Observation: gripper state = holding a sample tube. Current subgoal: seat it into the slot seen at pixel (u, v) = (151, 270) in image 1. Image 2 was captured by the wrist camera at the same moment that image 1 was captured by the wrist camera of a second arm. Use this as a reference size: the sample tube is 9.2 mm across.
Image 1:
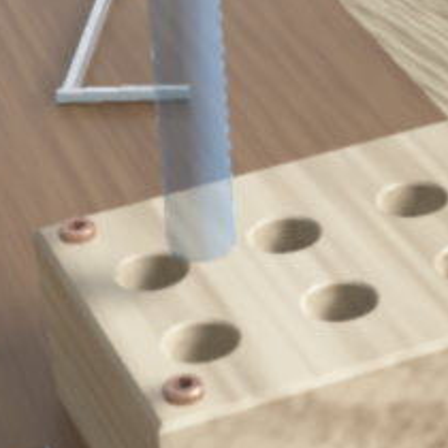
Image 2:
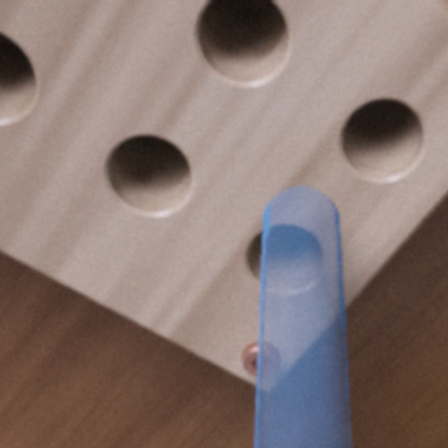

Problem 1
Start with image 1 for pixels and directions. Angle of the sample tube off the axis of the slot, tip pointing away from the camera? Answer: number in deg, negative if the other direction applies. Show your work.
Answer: If it were straight, the sample tube would be seen about 59° from end-on
It's seen about 62° from end-on
Its rear end leans 62 - 59 = 3° away from the camera, so its tip points towards the camera
Final answer: -3
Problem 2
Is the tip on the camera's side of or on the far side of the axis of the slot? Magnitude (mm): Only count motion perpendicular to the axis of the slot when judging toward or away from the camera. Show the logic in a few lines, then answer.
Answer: Image 1: tip at (201, 248), slot at (151, 270)
Image 2: tip at (301, 218), slot at (285, 260)
Let g be the gap along the axis, d the offset away from image 1's camera, and s the offset to the right in image 1
s ≈ 7.2 mm
In image 1 it looks 2.1 mm out along the axis: 0.86 g + 0.52 d - 0.01 s = 2.1
In image 2 it looks 2.4 mm across the axis (right is positive): -0.84 d - 0.55 s = 2.4
Solving: g = 7.1 mm, d = -7.6 mm
Final answer: camera's side, 7.6 mm
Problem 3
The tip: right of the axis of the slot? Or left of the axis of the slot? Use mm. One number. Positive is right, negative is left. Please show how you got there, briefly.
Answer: Tip at (201, 248), slot at (151, 270)
Gap along the axis ≈ 7.1 mm
Pushed straight in, it lands at (207, 292)
Its miss has a component of 52.2 px right
Scale that way ≈ 7.27 px/mm
Offset = 52.2 / 7.27 = 7.2 mm
Final answer: +7.2
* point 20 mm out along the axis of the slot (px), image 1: (135, 144)
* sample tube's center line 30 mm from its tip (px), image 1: (186, 42)
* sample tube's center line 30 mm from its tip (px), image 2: (302, 379)
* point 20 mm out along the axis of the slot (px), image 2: (296, 355)
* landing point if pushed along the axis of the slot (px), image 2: (297, 187)
